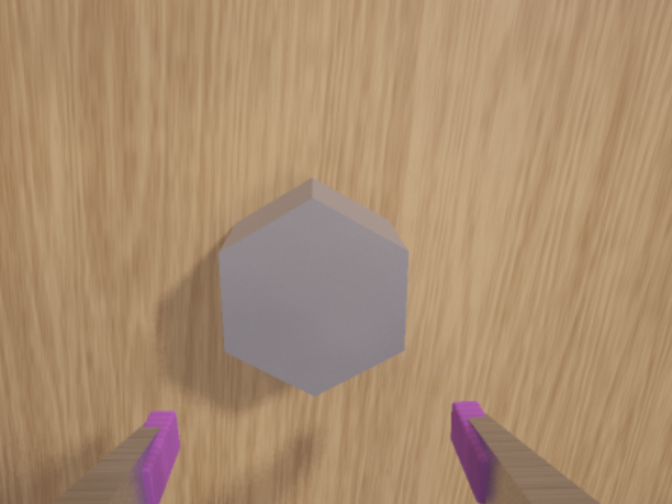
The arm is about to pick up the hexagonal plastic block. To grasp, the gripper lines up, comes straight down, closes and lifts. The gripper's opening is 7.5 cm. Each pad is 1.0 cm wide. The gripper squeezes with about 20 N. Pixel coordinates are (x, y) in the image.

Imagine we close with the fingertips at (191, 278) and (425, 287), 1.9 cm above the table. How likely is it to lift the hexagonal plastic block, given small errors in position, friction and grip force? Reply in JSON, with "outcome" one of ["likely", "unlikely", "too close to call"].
{"outcome": "likely"}
